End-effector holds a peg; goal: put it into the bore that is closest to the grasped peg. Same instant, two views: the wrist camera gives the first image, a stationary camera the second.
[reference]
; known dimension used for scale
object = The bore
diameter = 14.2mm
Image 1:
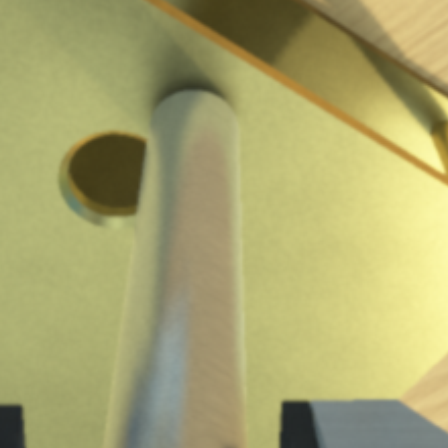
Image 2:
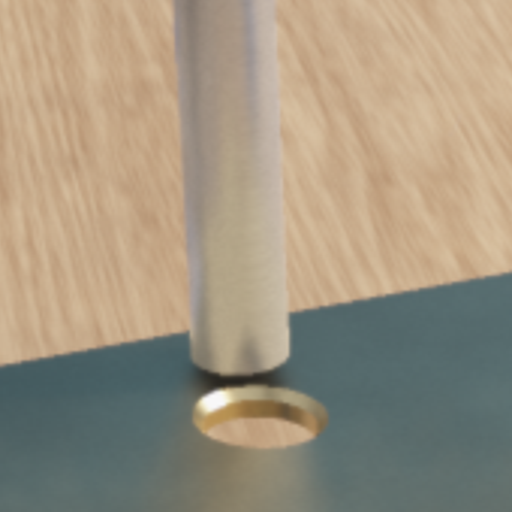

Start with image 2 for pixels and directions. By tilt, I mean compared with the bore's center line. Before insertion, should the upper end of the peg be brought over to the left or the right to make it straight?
right
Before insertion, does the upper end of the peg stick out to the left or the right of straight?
left
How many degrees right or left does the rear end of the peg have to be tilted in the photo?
4° right.
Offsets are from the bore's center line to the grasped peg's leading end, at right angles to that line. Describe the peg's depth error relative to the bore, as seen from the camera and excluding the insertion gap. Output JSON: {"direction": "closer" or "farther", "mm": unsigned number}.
{"direction": "farther", "mm": 14.1}
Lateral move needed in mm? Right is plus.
2.7 mm
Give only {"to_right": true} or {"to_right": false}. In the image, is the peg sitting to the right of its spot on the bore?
{"to_right": false}
